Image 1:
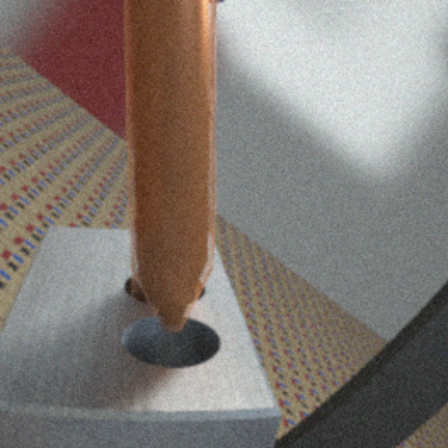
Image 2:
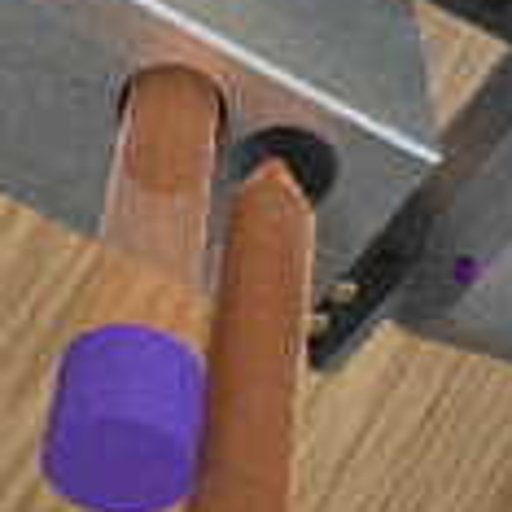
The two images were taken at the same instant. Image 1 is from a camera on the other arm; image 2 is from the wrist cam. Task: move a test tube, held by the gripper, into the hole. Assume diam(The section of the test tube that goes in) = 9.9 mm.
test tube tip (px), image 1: (171, 327)
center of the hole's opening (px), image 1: (171, 339)
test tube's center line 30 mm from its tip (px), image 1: (170, 87)
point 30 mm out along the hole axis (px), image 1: (187, 96)
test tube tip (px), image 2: (272, 167)
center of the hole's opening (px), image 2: (284, 170)
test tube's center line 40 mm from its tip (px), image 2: (242, 438)
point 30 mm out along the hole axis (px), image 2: (281, 351)
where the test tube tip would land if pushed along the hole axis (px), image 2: (273, 163)
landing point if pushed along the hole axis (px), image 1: (171, 333)
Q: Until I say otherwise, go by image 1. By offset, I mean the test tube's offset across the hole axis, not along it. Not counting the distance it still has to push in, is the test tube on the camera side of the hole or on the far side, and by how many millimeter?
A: On the far side, 1.5 mm.
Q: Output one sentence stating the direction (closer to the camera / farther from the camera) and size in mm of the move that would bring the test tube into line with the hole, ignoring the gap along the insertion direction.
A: Move it 1.5 mm closer to the camera.
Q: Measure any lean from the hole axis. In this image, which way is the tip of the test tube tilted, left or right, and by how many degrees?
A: Right, 4 degrees
